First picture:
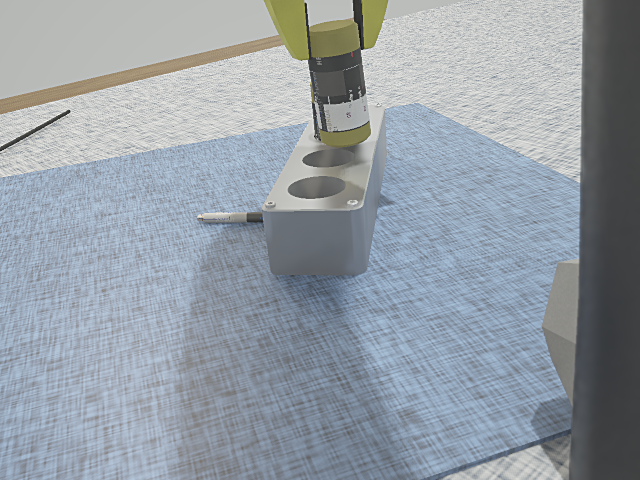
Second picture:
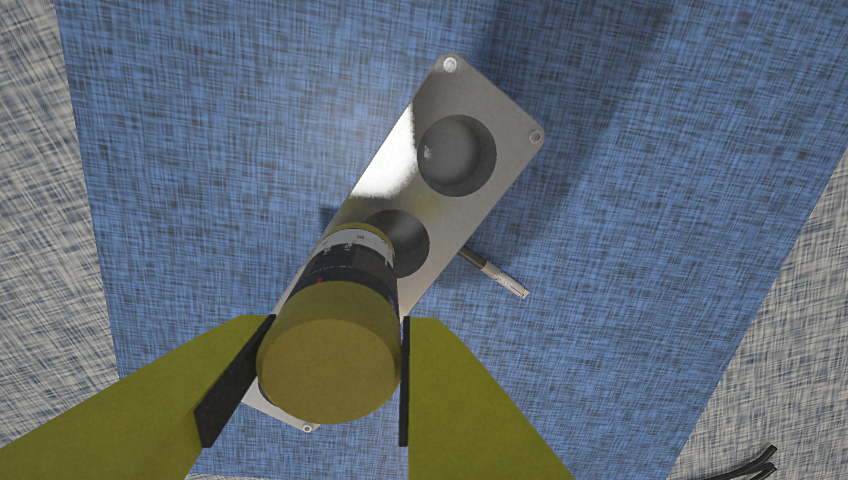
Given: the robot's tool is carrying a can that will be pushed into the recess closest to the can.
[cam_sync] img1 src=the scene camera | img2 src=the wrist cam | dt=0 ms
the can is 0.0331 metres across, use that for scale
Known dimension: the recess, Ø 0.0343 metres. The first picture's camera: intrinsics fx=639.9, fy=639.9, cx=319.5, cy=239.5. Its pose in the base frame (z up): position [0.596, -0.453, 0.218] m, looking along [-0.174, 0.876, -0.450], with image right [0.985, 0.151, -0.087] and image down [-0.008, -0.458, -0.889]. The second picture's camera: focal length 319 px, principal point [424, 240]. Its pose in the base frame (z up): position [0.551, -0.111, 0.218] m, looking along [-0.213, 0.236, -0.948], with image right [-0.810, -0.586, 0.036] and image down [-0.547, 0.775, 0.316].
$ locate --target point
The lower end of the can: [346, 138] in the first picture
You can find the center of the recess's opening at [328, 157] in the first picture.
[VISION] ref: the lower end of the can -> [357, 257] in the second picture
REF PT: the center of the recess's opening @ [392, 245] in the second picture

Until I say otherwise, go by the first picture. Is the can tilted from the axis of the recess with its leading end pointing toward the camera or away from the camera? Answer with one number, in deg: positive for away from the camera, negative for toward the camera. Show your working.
If it were straight, the can would be seen about 72° from end-on
It's seen about 70° from end-on
Its tail end leans 72 - 70 = 2° toward the camera, so its leading end points away from the camera
Answer: 2
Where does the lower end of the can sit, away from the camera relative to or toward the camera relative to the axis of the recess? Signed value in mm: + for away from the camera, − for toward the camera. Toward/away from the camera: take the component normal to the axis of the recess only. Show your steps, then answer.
The first picture: leading end at [346, 138], recess at [328, 157]
The second picture: leading end at [357, 257], recess at [392, 245]
Let g be the gap along the axis, d the offset away from the first picture's camera, and s the offset to the right in the first picture
s ≈ 12.6 mm
In the first picture it looks 11.3 mm out along the axis: 0.94 g + 0.33 d - 0.01 s = 11.3
In the second picture it looks 7.8 mm out along the axis: 0.34 g + 0.9 d - 0.26 s = 7.8
Solving: g = 9.0 mm, d = 8.9 mm
Answer: 8.9
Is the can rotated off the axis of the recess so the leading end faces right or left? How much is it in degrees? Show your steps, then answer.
Leading end at [346, 138]
50 mm back along its center line: [335, 62]
If it were straight, that would be at [340, 61]
The difference has a component of 5.8 px left
At about 1.62 px/mm, that's 5.8 / 1.62 = 3.6 mm
Its tail end leans asin(3.6 / 50) = 4° that way, so its leading end points right
Answer: 4° right
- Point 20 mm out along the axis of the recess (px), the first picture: [325, 128]
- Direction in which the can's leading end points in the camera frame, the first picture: [0.16, 0.87, 0.48]
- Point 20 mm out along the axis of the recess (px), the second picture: [390, 261]
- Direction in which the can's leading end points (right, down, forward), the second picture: [-0.11, -0.32, 0.94]
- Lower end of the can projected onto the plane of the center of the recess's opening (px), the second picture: [360, 250]
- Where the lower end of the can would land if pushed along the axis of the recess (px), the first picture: [347, 151]
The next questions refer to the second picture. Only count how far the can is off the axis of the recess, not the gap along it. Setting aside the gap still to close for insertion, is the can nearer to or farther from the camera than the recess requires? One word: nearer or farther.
farther
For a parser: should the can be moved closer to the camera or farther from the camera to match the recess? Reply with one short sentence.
It should be moved closer to the camera.
